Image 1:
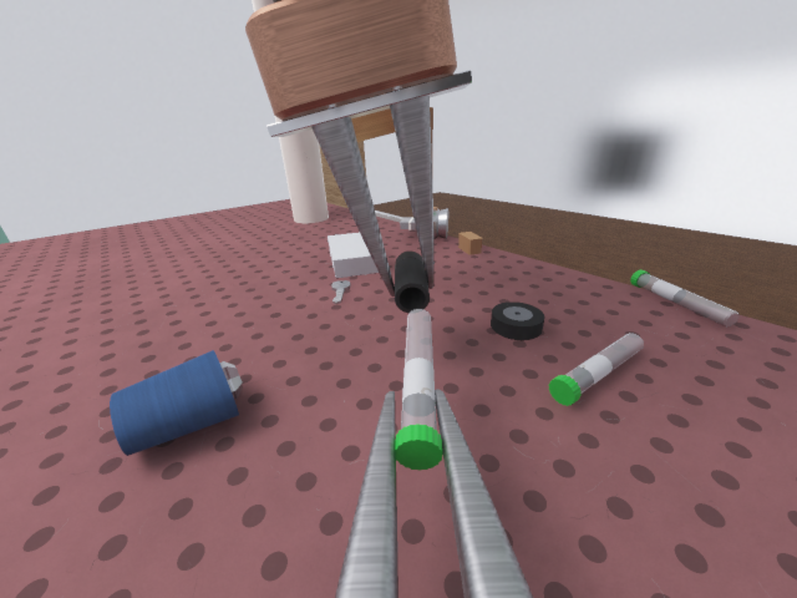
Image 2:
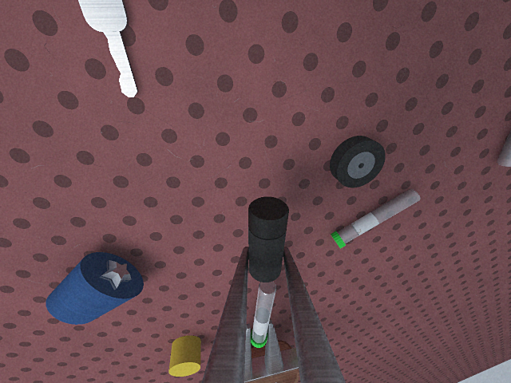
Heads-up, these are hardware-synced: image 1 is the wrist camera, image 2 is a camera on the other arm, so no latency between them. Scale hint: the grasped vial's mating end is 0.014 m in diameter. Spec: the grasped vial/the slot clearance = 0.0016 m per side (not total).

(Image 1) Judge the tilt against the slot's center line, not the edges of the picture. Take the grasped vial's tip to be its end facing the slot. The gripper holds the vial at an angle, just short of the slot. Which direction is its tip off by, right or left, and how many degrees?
Right, 3 degrees

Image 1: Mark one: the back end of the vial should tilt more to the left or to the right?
right

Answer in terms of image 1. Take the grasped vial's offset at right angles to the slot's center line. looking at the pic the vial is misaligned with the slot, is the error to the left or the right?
to the right

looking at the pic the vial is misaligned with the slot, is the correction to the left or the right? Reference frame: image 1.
to the left
